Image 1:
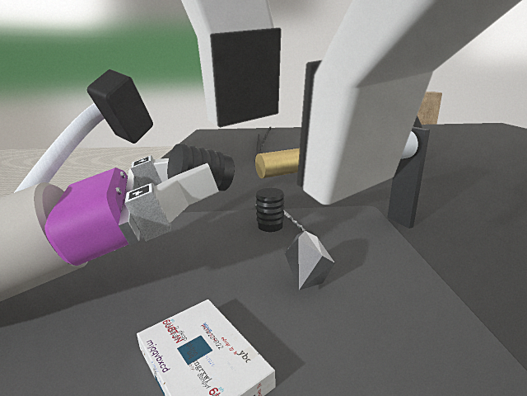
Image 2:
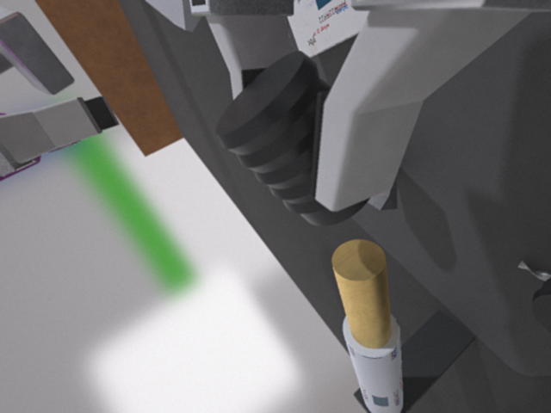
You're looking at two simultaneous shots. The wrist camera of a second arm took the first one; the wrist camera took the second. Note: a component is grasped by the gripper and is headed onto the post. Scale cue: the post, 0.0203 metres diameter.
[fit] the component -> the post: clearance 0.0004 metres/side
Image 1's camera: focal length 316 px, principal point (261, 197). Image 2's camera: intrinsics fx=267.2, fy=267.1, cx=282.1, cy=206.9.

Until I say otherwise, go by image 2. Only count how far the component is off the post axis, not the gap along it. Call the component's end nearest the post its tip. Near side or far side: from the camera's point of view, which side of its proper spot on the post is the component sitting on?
Far side
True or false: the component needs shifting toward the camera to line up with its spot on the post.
True
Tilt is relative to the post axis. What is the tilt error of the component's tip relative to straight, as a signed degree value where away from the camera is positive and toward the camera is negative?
+6°
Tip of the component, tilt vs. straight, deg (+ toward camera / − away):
-6°
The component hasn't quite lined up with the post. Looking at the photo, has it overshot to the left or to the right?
It has overshot to the left.
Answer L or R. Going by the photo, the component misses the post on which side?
L
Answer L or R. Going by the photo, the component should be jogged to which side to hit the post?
R
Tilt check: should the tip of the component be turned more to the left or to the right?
left
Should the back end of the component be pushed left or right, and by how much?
Right, 21°
